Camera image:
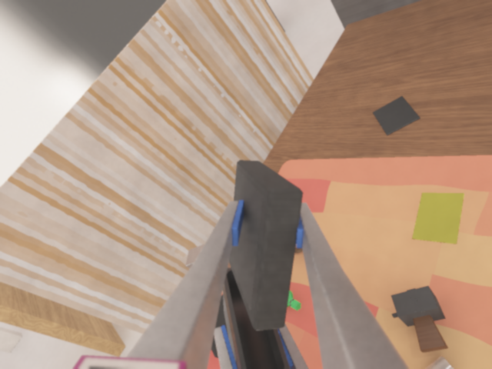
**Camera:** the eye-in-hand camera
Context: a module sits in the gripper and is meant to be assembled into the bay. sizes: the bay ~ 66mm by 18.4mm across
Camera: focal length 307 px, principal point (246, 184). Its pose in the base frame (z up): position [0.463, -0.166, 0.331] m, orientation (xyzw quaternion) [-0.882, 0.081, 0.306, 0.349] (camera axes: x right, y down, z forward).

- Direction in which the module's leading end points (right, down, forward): [-0.09, 0.97, 0.24]
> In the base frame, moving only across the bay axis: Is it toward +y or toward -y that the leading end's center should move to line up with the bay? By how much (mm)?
0.8 mm -y
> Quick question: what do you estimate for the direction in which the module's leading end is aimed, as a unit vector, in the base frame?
[-0.53, -0.56, -0.63]
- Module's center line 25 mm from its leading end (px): (256, 245)
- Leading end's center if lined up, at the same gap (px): (252, 291)
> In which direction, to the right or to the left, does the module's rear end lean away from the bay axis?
Right
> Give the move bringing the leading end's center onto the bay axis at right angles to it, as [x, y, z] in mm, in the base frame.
[0.4, -0.8, 0.0]
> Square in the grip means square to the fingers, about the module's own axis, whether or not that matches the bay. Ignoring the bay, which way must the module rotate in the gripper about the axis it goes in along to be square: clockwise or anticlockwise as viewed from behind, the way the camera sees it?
clockwise
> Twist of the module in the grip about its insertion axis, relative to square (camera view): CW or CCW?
CCW
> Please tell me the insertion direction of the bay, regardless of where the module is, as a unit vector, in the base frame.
[-0.57, -0.23, -0.79]
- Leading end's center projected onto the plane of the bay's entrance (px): (251, 313)
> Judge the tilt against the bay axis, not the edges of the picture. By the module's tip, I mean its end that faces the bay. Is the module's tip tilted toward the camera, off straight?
Yes.
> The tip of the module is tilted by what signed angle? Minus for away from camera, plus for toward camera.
+21.2°
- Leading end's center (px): (251, 289)
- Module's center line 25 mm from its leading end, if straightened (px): (252, 257)
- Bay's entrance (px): (251, 314)
